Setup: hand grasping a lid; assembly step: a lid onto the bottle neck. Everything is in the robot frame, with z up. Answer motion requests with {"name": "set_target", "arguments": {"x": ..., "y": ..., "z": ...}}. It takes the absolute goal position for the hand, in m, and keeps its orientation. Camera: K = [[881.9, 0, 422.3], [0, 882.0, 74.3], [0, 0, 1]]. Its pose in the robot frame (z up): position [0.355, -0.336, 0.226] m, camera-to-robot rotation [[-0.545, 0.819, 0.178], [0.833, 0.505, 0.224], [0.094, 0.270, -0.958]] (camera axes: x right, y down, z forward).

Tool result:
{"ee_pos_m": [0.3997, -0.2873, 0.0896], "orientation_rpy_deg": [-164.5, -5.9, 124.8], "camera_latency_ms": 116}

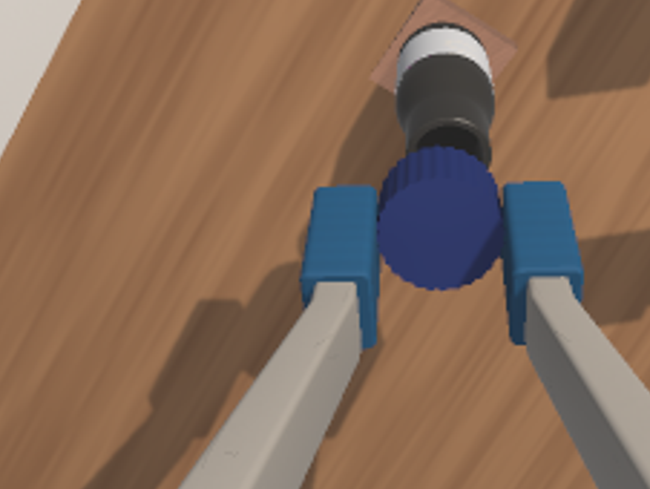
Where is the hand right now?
[0.3997, -0.2873, 0.0896]
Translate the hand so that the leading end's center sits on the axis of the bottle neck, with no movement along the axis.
{"name": "set_target", "arguments": {"x": 0.3952, "y": -0.2881, "z": 0.0903}}
